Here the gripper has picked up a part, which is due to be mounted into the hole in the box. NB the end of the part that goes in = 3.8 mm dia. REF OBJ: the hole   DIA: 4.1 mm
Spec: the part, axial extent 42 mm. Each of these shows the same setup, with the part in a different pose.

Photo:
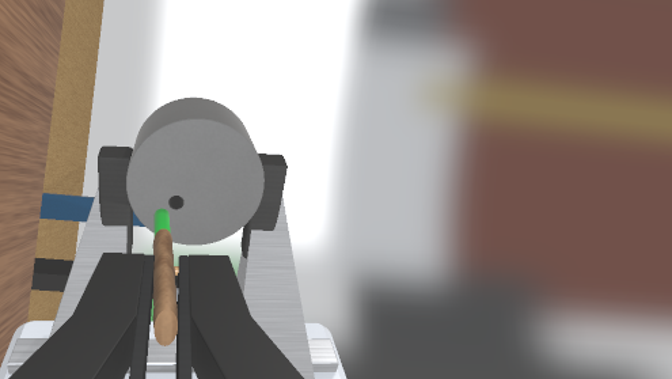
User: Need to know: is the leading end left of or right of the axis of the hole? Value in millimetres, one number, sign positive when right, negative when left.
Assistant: -3.7
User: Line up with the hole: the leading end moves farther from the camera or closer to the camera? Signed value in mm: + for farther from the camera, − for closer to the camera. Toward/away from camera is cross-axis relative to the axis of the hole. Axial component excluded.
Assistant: 0.7
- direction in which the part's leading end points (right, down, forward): [-0.15, -0.35, 0.93]

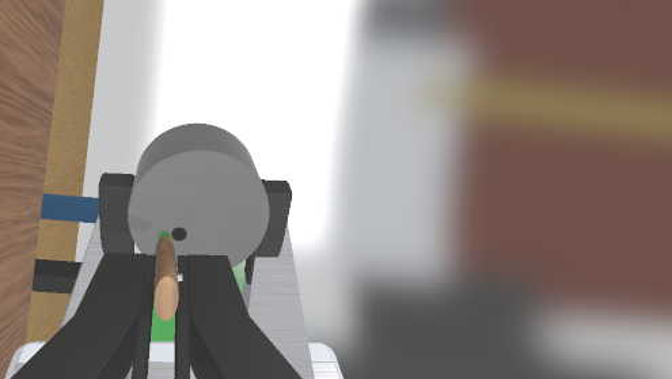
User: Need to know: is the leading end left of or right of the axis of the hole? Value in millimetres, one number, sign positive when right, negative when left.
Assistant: -3.7
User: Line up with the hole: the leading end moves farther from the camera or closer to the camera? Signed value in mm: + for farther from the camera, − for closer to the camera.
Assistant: 0.8
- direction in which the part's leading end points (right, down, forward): [-0.14, -0.07, 0.99]
